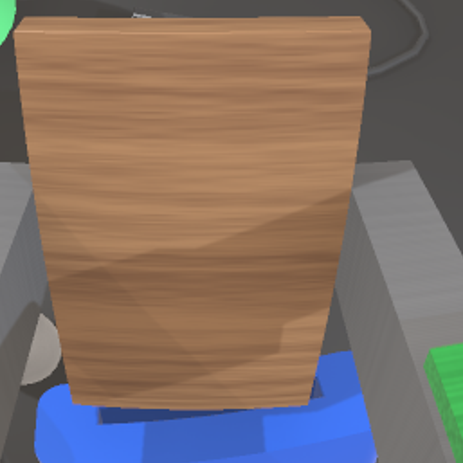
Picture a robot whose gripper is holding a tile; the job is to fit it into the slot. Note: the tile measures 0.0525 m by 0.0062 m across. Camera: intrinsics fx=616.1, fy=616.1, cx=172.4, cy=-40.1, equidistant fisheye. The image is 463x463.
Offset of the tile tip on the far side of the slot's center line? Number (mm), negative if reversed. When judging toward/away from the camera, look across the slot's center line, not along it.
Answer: -2.5
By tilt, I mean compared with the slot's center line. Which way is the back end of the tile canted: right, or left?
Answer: It's canted right.
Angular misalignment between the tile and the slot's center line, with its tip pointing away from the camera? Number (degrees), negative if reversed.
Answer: 0
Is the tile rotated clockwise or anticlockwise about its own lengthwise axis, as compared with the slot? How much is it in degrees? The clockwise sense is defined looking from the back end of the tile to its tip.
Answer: 7° clockwise
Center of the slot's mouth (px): (210, 403)
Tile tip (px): (190, 399)
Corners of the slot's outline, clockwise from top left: (97, 402), (316, 375), (323, 395), (97, 423)
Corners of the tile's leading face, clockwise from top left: (76, 384), (304, 385), (307, 405), (72, 404)
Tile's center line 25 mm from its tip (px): (191, 333)
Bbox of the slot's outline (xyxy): [97, 375, 323, 423]
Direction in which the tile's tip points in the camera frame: [0.01, 0.97, 0.26]
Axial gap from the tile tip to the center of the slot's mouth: 5.9 mm
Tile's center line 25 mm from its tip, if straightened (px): (185, 332)
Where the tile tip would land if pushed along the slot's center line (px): (191, 412)
